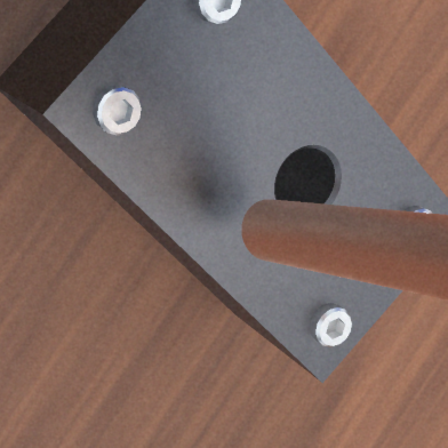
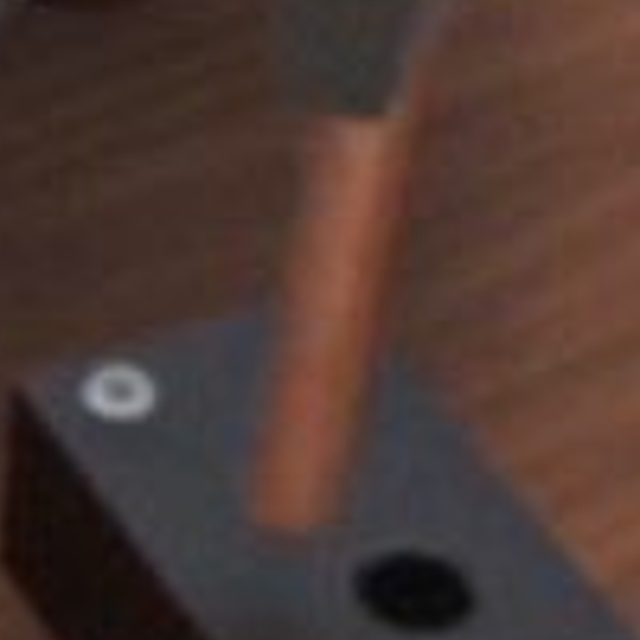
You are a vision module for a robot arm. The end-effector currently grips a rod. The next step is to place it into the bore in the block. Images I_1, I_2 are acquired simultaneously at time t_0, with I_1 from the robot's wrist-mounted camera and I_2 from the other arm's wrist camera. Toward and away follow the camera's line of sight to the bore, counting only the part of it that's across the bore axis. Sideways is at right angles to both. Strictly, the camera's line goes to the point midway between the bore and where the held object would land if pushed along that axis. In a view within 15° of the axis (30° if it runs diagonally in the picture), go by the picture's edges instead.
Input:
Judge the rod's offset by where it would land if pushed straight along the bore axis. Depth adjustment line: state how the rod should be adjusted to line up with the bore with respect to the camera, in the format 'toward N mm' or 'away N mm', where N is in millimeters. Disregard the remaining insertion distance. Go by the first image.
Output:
away 7.2 mm
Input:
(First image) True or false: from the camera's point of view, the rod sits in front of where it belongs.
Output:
True
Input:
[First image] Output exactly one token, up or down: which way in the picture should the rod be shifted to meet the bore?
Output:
up
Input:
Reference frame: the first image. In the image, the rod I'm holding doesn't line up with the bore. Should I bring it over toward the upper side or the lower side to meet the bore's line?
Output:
upper
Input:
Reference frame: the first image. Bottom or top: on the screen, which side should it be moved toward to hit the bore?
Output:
top
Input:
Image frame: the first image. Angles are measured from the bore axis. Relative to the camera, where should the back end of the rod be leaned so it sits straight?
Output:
Away from the camera
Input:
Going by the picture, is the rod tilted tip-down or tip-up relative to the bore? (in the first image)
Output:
tip-down
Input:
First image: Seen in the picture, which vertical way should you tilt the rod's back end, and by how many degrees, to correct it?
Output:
Down, 12.6°
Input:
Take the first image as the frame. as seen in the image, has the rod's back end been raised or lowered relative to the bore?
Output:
it's been raised.
